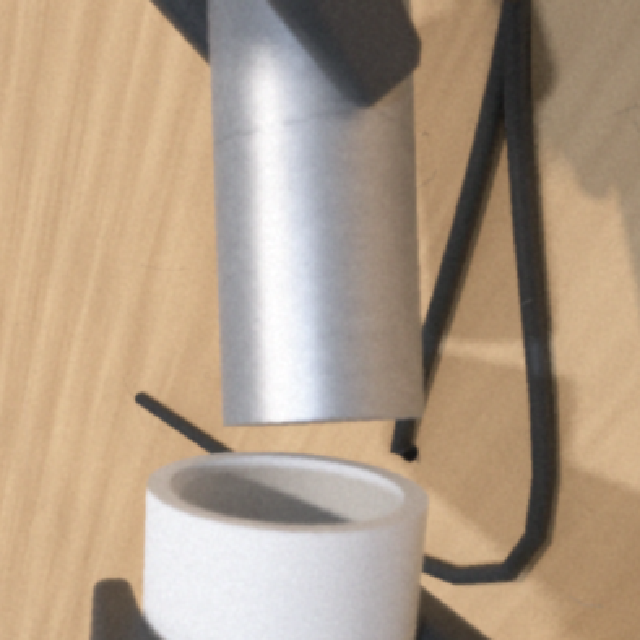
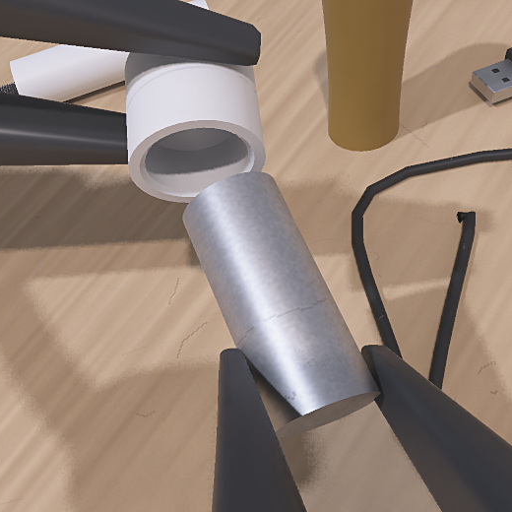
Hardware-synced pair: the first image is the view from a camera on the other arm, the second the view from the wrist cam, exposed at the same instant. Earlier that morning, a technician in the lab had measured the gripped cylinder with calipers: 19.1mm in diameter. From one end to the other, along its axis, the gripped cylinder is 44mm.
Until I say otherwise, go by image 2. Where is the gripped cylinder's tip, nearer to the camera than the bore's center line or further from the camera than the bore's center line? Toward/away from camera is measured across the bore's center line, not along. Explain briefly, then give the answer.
Image 2: tip at [229, 202], bore at [196, 164]
Image 1: tip at [320, 421], bore at [283, 487]
Let g be the gap along the axis, d the offset away from image 2's camera, and s the offset to the right in image 2
s ≈ 5.3 mm
In image 2 it looks 7.9 mm out along the axis: 0.81 g + 0.58 d - 0.01 s = 7.9
In image 1 it looks 3.1 mm across the axis (right is positive): 0.83 d - 0.55 s = 3.1
Solving: g = 4.6 mm, d = 7.2 mm
=> further
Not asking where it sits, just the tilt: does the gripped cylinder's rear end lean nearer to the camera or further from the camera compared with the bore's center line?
further
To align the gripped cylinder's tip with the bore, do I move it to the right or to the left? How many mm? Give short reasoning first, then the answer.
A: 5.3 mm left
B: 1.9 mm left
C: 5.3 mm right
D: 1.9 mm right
Tip at [229, 202], bore at [196, 164]
Gap along the axis ≈ 4.6 mm
Pushed straight in, it lands at [226, 183]
Its miss has a component of 28.0 px to the right
Scale that way ≈ 5.26 px/mm
Offset = 28.0 / 5.26 = 5.3 mm
=> A
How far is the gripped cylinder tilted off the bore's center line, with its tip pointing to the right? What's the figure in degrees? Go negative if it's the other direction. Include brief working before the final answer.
Tip at [229, 202]
30 mm back along its center line: [292, 340]
If it were straight, that would be at [245, 347]
The difference has a component of 47.9 px to the right
At about 5.79 px/mm, that's 47.9 / 5.79 = 8.3 mm
Its rear end leans asin(8.3 / 30) = 16° that way, so its tip points to the left
=> -16
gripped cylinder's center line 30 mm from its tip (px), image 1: [310, 120]
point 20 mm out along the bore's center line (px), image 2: [205, 258]
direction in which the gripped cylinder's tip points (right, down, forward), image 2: [-0.31, -0.86, 0.40]
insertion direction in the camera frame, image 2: [-0.03, -0.90, 0.43]
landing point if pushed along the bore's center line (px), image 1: [317, 465]
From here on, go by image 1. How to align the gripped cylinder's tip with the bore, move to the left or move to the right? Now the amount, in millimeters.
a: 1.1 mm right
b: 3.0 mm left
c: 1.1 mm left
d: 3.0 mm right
b
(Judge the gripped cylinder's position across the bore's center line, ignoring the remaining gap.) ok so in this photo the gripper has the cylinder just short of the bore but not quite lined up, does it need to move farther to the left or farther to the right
farther to the left
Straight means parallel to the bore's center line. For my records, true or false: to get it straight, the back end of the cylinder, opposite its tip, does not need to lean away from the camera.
True
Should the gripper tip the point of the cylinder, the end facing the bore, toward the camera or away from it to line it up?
Away from it
